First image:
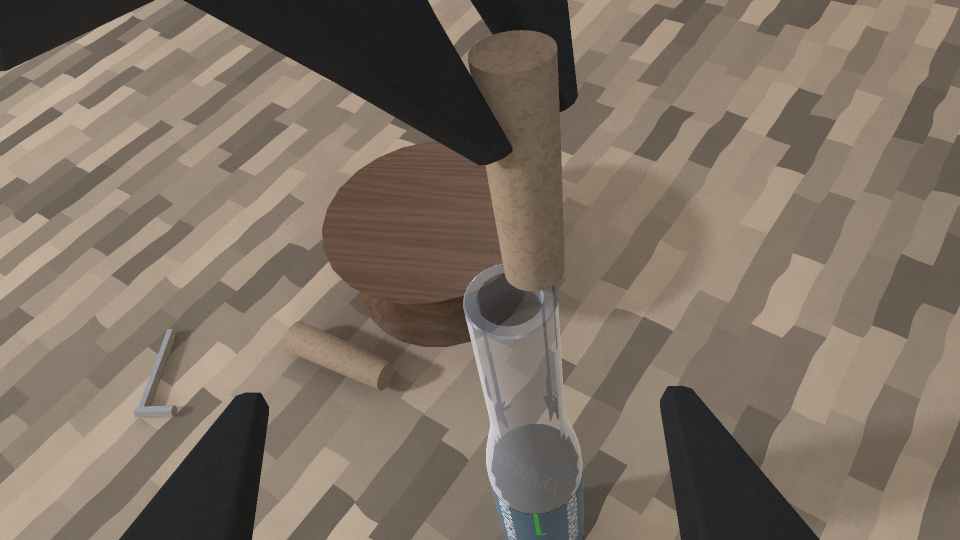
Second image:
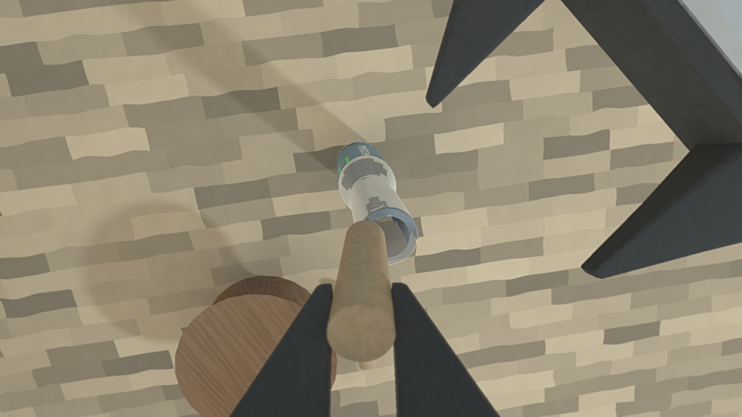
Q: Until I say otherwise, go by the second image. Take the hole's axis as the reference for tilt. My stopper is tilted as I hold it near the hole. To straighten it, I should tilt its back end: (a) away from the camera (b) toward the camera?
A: b
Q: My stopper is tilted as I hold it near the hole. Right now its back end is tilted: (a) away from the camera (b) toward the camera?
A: a
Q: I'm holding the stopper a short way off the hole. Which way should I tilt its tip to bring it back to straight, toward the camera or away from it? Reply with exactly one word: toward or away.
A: away
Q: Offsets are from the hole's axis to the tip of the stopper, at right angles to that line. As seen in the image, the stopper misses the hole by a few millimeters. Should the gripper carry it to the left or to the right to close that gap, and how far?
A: To the right, 6.2 mm
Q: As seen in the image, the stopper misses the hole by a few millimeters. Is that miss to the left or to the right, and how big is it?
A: To the left, 6.2 mm
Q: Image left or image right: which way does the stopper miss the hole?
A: Image left
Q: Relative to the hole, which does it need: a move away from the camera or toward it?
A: away
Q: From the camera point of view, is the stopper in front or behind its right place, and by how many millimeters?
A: In front, 2.3 mm
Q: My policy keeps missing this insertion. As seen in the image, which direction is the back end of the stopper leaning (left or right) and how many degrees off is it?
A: Left, 7 degrees
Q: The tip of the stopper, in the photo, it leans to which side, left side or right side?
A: right
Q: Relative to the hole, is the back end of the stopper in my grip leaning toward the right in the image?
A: No
